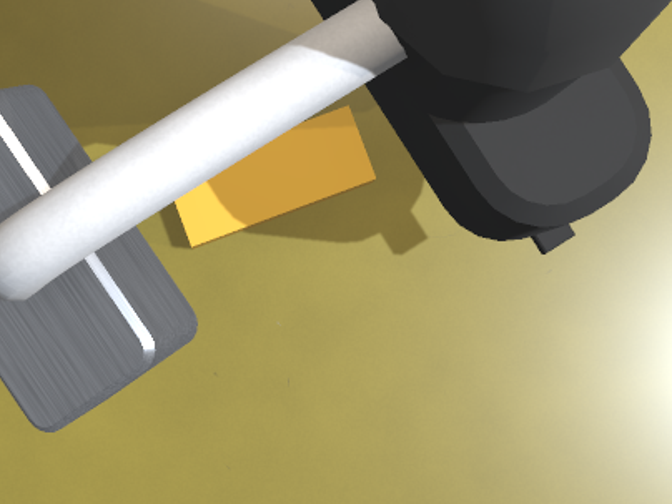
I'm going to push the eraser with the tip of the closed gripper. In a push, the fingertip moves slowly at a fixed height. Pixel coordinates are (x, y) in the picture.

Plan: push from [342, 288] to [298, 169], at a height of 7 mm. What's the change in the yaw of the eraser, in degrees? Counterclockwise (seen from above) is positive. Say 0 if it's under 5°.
28

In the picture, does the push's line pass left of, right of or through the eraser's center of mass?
Right of it

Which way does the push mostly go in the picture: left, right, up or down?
up
